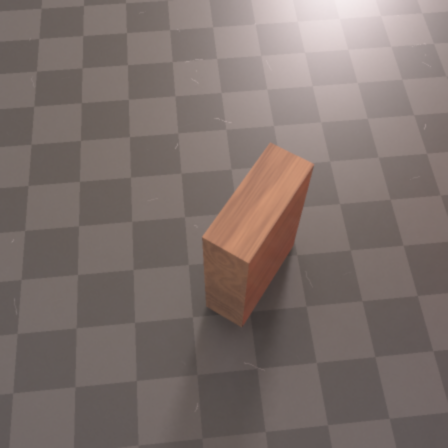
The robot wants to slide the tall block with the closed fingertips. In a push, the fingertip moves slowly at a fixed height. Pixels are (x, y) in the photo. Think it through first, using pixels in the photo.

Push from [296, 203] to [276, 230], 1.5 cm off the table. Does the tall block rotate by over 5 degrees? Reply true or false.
Center of mass: [255, 242]
The line of the push goes through the center of mass.
That leaves almost no lever to turn it.
Answer: false
